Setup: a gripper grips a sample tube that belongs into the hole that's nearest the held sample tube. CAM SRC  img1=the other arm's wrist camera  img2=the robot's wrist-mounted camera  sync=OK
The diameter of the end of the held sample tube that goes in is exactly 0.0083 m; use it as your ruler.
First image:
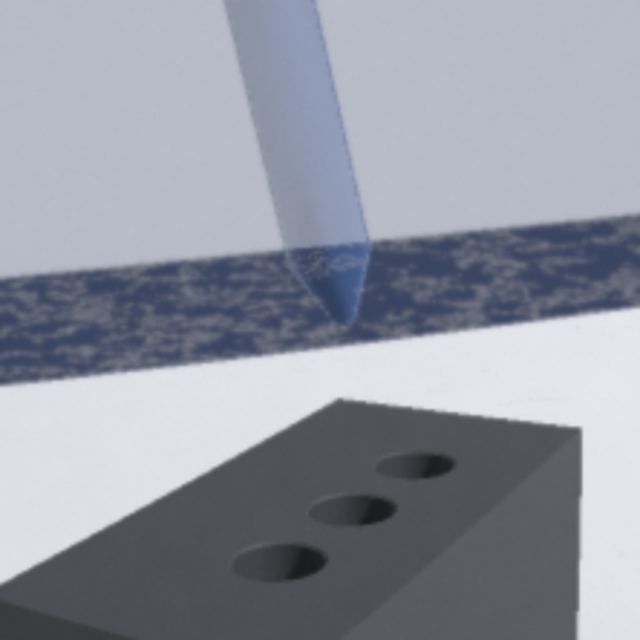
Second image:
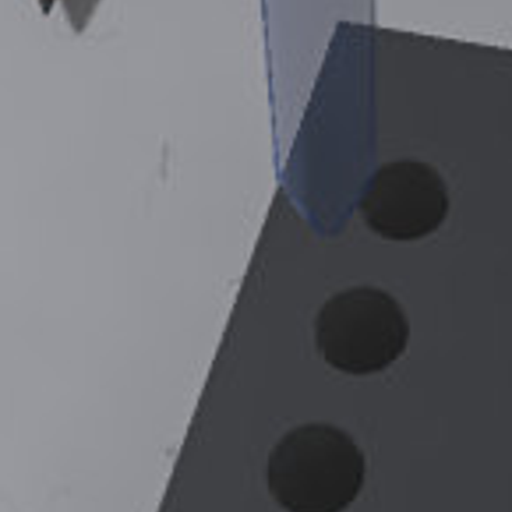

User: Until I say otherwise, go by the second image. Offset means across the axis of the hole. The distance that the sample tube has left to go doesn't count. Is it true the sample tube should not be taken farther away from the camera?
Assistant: Yes
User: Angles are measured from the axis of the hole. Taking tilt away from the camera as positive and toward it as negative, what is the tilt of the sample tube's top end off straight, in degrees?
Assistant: +10°
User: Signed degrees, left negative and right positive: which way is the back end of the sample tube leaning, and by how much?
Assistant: +11°
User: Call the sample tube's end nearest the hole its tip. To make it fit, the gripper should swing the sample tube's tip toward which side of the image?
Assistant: Right
